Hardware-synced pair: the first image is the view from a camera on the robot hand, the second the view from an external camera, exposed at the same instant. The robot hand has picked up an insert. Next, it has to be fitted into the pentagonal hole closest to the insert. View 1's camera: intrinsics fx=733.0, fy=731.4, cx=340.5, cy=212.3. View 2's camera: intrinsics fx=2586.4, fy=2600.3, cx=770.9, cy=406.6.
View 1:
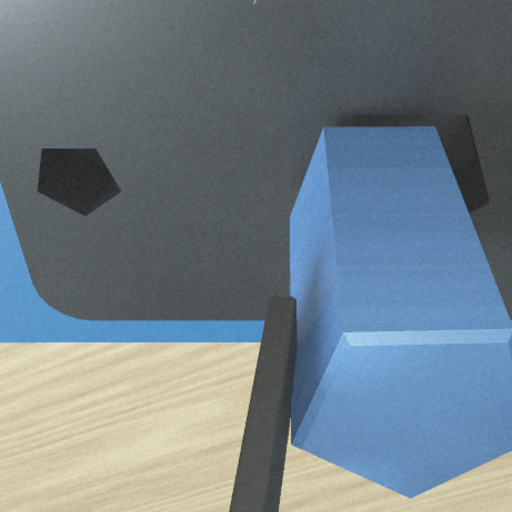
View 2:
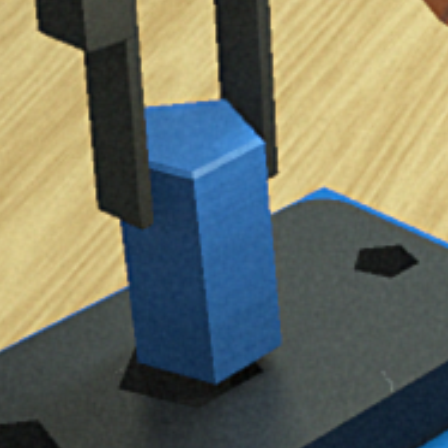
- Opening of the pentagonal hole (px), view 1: [408, 179]
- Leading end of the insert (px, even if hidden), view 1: [375, 189]
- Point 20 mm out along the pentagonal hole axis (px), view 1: [416, 237]
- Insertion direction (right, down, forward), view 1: [0.00, -0.57, 0.82]
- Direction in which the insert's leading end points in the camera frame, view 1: [-0.06, -0.54, 0.84]
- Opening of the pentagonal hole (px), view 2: [188, 367]
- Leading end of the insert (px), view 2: [208, 343]
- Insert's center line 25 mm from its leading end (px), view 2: [199, 260]
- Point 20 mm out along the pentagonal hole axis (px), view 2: [182, 298]
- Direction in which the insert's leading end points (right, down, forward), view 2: [-0.05, 0.79, 0.61]
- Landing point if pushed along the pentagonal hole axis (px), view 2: [209, 355]
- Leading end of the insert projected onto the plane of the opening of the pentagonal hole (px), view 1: [374, 180]
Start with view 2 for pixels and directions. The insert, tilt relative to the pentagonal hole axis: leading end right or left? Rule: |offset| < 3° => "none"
none
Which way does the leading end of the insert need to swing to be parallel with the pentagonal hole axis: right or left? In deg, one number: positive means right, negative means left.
-1
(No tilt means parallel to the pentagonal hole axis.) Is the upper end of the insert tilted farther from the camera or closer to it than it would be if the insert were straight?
closer
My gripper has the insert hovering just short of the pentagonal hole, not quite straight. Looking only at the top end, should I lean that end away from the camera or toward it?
Away from the camera.
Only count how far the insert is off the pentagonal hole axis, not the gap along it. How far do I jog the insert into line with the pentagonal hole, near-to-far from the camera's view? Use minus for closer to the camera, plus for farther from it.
-4.7 mm
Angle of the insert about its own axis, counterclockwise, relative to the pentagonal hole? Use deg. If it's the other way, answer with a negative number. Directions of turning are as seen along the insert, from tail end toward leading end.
-2
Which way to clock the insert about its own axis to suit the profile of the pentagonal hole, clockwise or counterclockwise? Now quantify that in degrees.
2° counterclockwise
